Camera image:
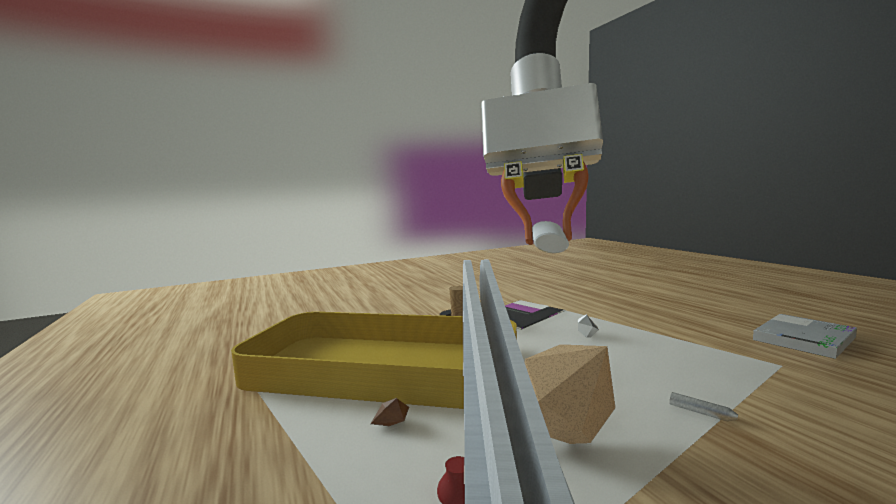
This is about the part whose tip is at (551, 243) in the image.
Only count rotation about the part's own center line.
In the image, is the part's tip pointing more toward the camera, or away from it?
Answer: Toward
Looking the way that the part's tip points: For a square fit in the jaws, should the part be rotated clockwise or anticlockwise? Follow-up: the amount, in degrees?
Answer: Clockwise, 12°
